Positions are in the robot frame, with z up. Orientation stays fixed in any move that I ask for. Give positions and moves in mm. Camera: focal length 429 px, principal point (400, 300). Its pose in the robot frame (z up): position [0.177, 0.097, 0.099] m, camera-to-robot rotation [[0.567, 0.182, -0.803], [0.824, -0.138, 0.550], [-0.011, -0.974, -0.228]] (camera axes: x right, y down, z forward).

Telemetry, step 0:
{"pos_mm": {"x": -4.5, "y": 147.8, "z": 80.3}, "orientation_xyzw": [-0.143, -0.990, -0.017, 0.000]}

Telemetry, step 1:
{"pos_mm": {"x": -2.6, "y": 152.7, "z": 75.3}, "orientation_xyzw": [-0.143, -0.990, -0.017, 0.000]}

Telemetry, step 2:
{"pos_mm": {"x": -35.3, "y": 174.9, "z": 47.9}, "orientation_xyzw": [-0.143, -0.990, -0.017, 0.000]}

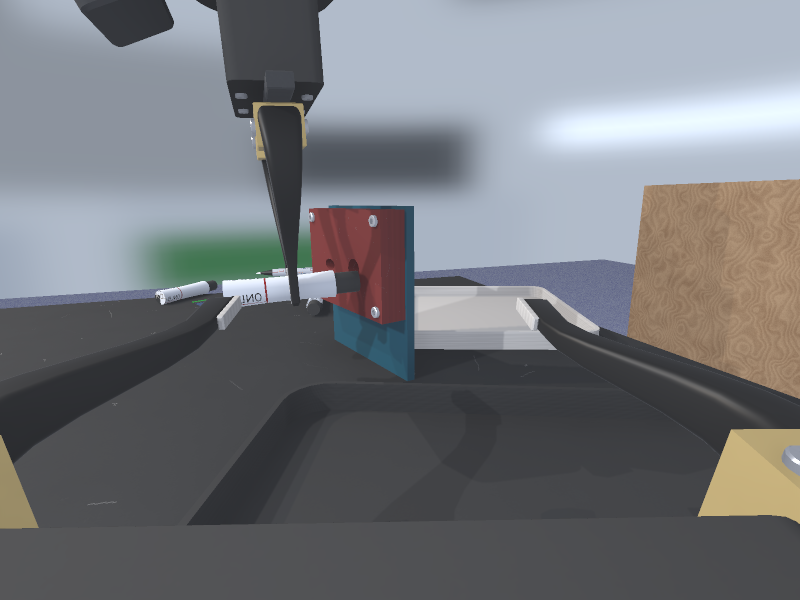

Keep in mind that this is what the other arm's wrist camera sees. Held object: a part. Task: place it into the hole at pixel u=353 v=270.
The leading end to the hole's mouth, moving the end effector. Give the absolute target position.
{"x": -45.1, "y": 177.7, "z": 52.3}
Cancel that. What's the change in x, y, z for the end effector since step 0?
{"x": -30.8, "y": 27.1, "z": -32.4}
